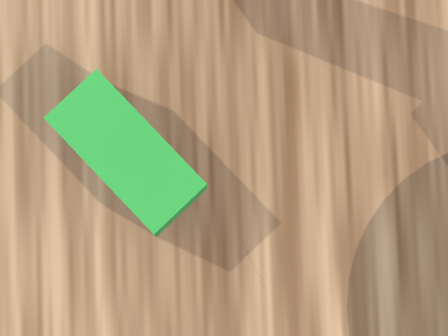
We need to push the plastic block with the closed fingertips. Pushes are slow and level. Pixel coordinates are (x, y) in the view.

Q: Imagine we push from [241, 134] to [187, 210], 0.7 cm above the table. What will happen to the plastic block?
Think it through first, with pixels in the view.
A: In the view, it goes mostly down.
The center of mass is at [127, 154].
The push's line passes right of the center of mass.
Pushing down, right of the center of mass, turns it clockwise.
Answer: It slides, and turns clockwise by about 30° (seen from above).
